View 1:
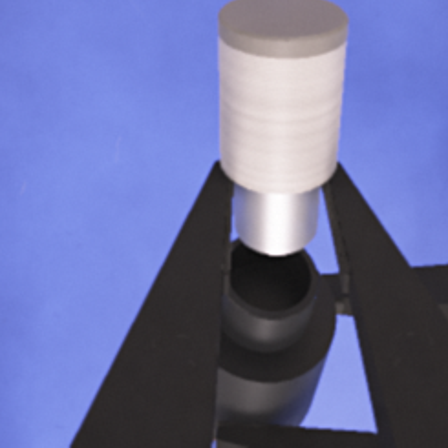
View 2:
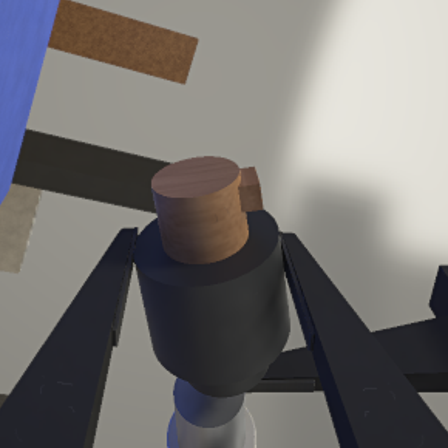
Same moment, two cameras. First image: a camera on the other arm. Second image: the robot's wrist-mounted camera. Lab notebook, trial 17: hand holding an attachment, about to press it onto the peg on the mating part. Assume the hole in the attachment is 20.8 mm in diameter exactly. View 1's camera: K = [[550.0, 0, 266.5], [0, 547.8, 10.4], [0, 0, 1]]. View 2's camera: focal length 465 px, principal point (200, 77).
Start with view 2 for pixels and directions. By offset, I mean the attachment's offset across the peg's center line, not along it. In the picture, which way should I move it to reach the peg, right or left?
left
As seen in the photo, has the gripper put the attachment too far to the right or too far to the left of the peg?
It has put it too far to the right.
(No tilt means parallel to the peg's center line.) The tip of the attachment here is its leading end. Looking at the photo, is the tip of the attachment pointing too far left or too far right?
It's pointing too far right.
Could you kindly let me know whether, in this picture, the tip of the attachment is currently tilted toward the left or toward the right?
The tip is tilted toward the right.
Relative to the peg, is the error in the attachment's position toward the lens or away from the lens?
Away from the lens
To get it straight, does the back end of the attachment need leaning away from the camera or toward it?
Toward the camera
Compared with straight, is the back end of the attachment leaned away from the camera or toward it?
Away from the camera
